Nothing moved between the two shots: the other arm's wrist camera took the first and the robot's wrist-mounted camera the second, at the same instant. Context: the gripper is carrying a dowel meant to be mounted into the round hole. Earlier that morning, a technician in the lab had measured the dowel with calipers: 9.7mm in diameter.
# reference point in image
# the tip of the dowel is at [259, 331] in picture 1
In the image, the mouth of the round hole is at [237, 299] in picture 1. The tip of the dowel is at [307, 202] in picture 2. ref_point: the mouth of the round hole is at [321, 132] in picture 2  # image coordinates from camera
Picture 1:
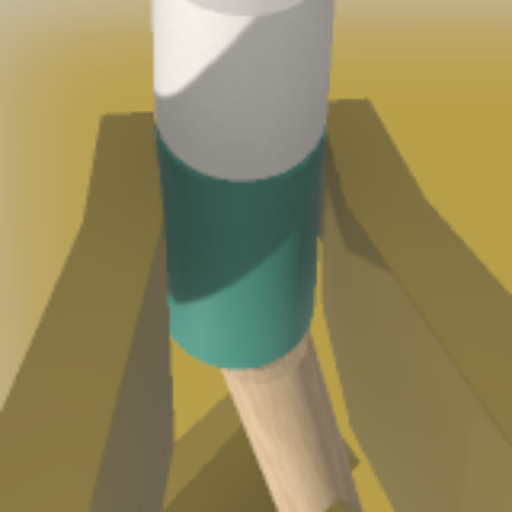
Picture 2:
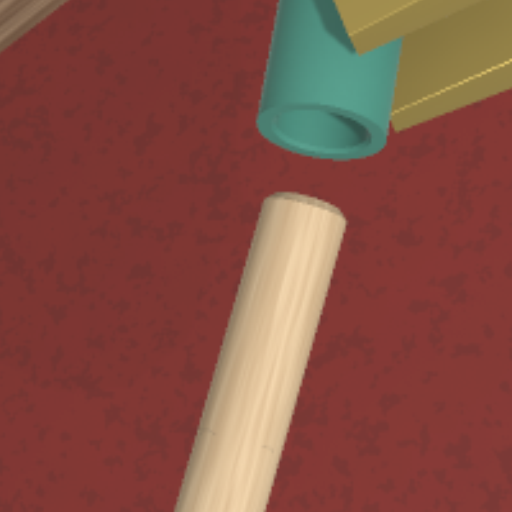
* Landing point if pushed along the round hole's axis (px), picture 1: [260, 289]
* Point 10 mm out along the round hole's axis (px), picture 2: [307, 212]
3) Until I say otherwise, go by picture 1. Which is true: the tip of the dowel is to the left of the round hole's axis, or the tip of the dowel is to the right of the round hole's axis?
Right
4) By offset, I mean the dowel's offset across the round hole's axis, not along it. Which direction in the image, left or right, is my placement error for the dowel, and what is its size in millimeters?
Right, 2 mm
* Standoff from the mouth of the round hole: 8 mm
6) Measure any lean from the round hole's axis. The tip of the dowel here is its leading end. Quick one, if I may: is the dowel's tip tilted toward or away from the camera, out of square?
Toward
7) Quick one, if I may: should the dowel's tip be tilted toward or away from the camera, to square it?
Away
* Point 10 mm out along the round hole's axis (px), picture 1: [235, 353]
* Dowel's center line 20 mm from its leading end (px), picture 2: [260, 369]
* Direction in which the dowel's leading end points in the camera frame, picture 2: [0.28, -0.95, 0.10]
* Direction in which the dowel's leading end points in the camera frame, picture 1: [-0.16, -0.58, -0.80]
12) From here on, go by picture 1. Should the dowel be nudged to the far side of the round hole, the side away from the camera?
No
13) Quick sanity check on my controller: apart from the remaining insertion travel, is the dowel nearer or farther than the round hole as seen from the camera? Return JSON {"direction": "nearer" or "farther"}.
{"direction": "farther"}
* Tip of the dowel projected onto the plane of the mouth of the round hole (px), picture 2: [318, 141]
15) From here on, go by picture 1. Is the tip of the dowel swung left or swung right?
It's swung left.
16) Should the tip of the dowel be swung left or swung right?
It should be swung right.
